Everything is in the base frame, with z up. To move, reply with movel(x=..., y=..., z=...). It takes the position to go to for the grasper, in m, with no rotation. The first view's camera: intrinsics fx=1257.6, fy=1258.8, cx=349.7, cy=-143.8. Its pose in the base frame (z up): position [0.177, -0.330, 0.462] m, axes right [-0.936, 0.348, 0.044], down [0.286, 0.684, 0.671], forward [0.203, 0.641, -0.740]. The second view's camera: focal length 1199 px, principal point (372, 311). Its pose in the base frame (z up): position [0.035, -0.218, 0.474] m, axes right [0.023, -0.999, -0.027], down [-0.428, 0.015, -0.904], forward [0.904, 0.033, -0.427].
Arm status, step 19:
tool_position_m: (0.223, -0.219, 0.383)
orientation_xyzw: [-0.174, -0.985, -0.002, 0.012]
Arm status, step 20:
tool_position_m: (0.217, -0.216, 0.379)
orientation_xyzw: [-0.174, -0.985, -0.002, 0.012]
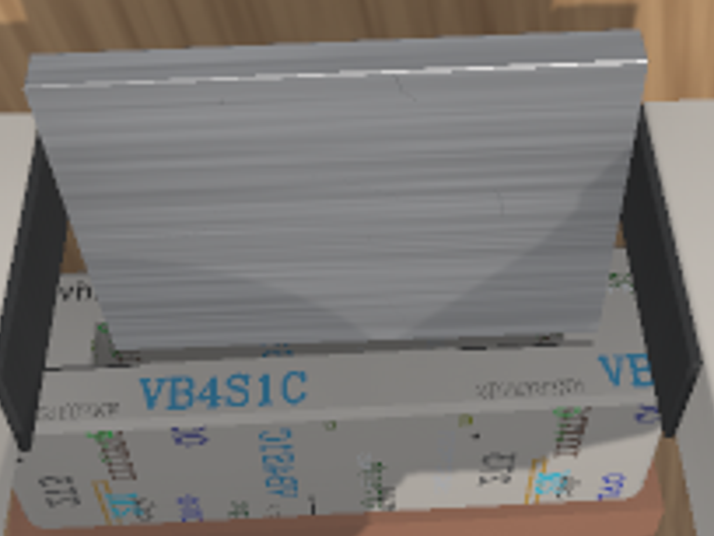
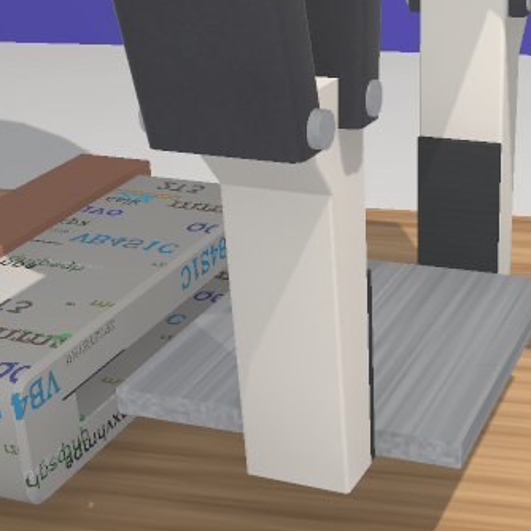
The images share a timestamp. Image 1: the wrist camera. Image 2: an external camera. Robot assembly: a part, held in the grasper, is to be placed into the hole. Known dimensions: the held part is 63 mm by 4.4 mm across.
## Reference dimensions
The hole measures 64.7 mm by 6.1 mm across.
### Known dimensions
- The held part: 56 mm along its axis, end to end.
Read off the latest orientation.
[-0.174, -0.985, -0.002, 0.012]

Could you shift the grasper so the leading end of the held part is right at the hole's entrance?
movel(x=0.223, y=-0.209, z=0.375)

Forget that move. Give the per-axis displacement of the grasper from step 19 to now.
(-0.006, 0.003, -0.004)
